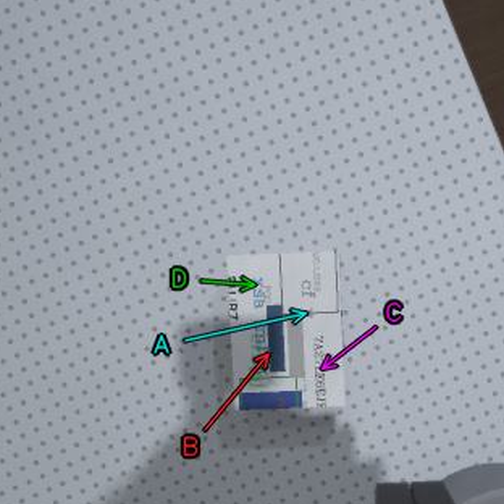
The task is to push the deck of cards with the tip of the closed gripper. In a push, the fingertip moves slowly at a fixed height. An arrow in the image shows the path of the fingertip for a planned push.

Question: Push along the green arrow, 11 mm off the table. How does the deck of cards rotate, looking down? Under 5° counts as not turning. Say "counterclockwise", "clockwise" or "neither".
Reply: clockwise
